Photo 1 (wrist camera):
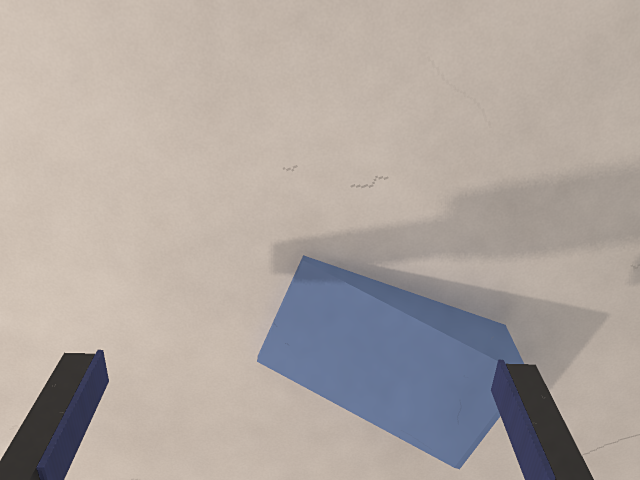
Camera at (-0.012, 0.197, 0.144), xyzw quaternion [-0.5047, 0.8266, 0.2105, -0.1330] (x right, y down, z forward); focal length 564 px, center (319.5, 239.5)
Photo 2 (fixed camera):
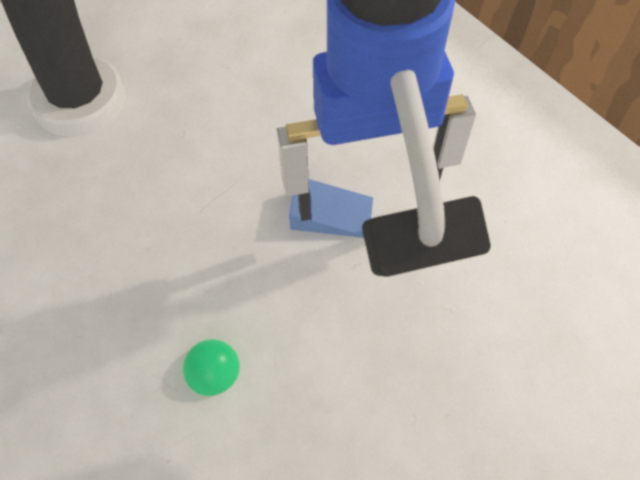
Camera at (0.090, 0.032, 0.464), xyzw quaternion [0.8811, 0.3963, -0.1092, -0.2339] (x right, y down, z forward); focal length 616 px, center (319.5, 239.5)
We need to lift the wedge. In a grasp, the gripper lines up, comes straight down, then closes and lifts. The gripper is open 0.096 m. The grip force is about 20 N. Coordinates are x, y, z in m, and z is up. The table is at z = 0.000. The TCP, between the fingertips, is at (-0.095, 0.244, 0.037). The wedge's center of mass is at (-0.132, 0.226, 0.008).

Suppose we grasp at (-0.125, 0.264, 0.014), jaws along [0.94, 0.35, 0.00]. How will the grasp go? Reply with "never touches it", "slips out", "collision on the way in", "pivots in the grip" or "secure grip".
never touches it
